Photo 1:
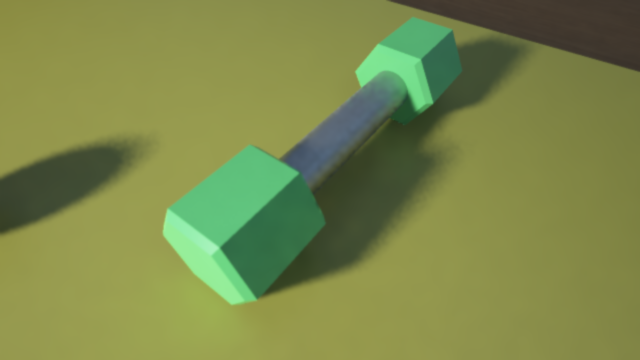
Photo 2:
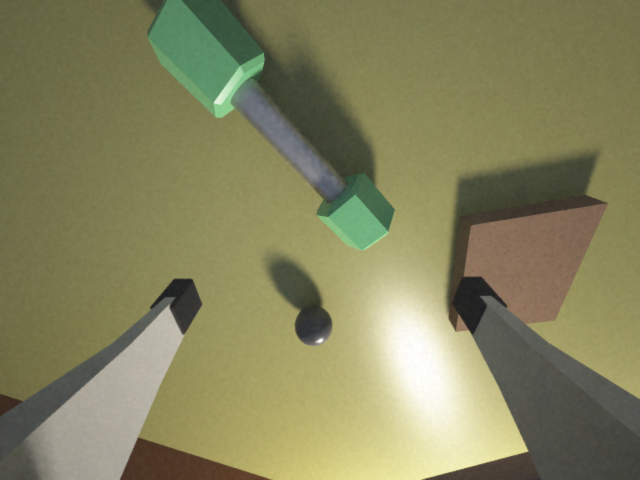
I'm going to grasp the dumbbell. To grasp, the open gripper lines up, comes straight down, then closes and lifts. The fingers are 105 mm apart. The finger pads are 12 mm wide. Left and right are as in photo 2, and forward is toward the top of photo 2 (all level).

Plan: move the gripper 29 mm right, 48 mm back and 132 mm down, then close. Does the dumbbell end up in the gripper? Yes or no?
No
